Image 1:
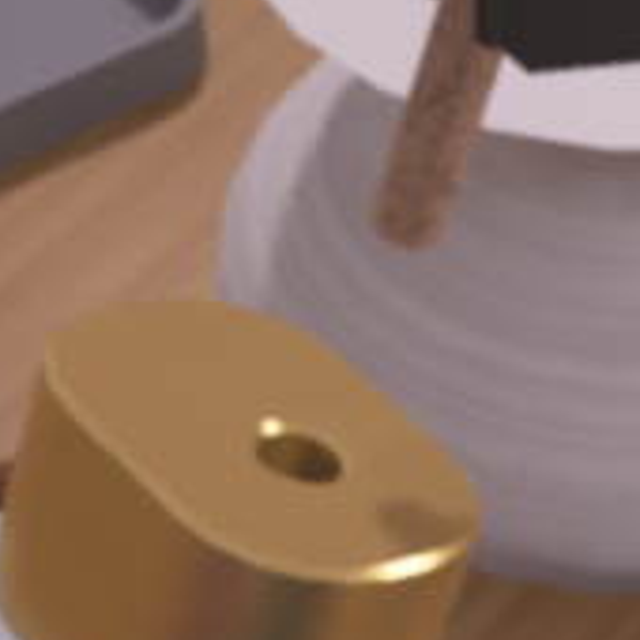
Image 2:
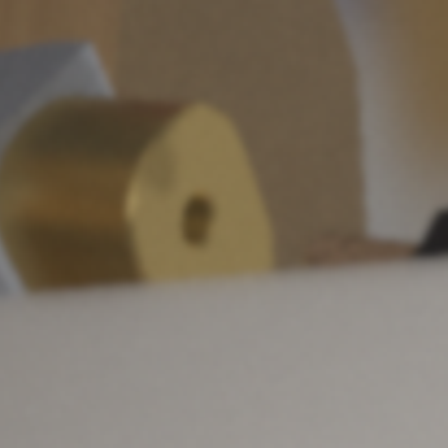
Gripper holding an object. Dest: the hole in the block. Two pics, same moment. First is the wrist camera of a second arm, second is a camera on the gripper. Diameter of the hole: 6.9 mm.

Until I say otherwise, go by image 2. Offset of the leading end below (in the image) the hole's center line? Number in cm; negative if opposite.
0.24
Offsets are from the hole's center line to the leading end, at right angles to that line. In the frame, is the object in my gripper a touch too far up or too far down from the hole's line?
down
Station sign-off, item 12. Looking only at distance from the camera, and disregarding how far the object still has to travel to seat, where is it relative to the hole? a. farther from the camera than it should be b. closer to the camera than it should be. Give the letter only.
b
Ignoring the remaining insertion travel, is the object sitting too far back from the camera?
No.
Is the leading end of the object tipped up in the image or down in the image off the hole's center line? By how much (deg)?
0 deg
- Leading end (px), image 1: (402, 236)
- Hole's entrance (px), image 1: (300, 451)
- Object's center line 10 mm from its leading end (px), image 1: (442, 116)
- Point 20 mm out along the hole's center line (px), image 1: (374, 224)
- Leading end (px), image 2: (313, 253)
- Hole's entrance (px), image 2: (199, 220)
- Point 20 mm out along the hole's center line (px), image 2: (335, 236)
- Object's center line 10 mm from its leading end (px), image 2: (385, 261)
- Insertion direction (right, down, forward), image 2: [-0.94, -0.10, 0.34]
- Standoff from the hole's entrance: 1.85 cm
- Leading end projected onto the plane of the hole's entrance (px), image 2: (187, 237)
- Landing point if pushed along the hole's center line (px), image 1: (333, 443)
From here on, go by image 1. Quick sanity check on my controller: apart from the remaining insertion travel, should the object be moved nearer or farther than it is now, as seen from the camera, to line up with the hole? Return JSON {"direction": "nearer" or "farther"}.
{"direction": "nearer"}
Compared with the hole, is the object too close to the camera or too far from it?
Too far
